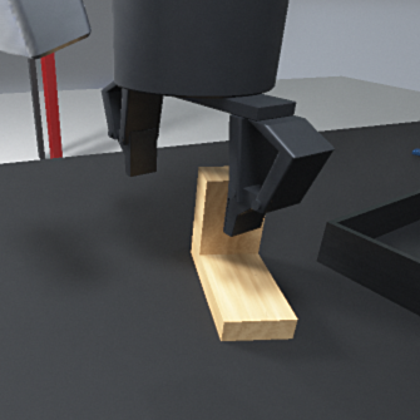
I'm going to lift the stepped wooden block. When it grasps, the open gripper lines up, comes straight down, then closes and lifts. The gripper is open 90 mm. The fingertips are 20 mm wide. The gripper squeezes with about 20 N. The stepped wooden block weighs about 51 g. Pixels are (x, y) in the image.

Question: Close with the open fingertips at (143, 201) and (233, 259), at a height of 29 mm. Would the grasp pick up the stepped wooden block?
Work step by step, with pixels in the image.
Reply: Way in: clear.
The fingers overlap it by 31 mm from their tips.
They meet a corner or a slope.
That's too steep for friction to hold.
Answer: No
